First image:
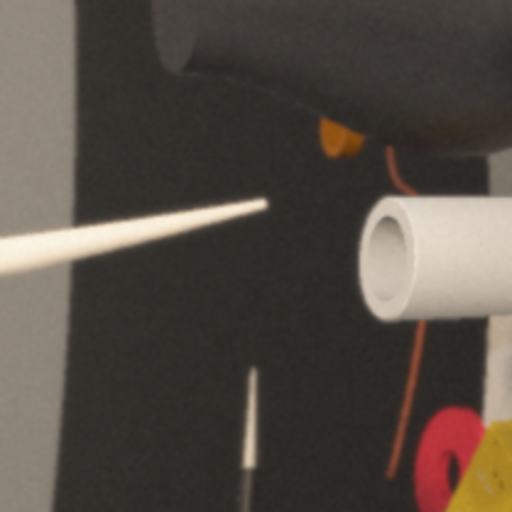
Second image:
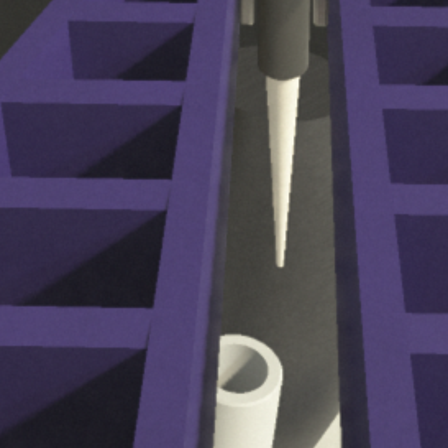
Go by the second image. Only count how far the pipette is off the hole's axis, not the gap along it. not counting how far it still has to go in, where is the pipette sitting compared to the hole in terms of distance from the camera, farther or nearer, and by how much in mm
farther, 5.3 mm

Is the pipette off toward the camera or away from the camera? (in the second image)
away from the camera

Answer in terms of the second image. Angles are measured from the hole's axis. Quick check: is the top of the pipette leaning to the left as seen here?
Yes.

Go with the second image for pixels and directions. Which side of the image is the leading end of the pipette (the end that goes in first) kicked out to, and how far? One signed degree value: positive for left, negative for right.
-5°

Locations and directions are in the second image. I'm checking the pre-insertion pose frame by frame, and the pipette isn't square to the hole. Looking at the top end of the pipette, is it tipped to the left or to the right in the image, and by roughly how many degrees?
To the left, about 5°

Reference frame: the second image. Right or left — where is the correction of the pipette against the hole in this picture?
Left

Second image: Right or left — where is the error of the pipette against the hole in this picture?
Right

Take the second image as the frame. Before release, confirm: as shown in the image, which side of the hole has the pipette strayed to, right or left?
Right

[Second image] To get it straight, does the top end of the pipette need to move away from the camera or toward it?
Away
